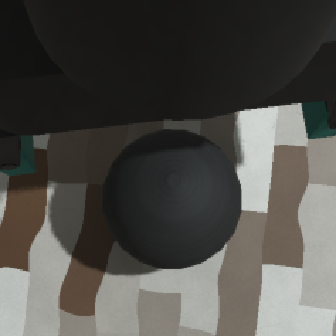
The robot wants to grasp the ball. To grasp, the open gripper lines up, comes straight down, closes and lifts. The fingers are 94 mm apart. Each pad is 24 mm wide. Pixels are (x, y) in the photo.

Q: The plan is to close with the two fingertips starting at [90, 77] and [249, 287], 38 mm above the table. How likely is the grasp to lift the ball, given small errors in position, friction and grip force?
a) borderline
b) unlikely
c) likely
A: a
